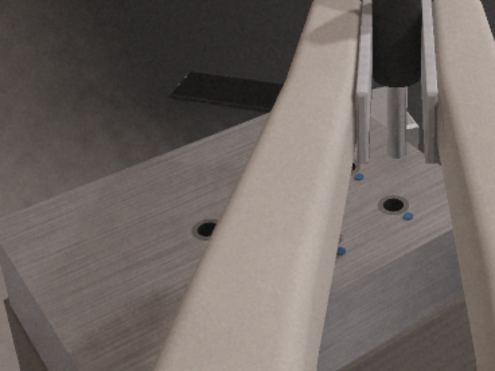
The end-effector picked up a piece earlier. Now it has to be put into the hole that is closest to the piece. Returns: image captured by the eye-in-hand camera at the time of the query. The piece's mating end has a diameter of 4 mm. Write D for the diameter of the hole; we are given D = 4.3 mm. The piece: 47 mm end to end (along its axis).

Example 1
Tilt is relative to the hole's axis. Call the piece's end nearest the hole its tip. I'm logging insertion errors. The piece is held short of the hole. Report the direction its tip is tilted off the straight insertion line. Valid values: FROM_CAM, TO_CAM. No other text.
TO_CAM
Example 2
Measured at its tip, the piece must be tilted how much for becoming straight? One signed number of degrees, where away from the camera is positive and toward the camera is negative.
+1.6°
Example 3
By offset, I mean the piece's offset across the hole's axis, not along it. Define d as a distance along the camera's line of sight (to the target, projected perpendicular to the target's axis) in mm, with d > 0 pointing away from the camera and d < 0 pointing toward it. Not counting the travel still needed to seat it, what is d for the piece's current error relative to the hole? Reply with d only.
-3.1
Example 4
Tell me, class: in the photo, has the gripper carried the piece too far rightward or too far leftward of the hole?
It has carried it too far rightward.
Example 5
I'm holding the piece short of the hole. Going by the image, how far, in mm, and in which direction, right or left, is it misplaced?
0.7 mm, right
